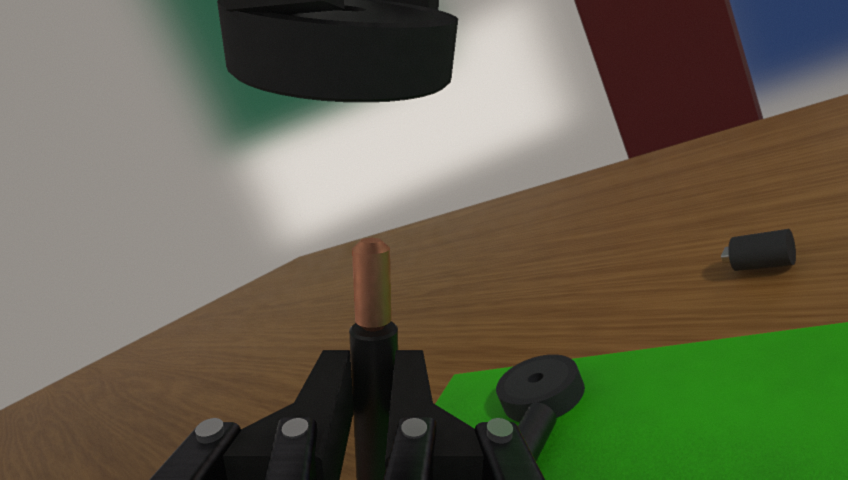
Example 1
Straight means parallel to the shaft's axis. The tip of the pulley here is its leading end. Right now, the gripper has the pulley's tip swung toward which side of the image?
Left
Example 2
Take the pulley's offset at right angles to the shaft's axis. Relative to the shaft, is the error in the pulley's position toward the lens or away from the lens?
Away from the lens
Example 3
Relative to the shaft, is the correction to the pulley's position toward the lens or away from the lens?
Toward the lens
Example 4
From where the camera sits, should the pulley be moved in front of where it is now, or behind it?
in front
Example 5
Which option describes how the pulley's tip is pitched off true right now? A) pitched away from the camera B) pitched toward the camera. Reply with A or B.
A
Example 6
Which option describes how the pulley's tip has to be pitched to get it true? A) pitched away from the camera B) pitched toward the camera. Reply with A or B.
B
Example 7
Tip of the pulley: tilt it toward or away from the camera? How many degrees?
Toward, 17°
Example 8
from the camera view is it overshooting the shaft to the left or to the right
to the left
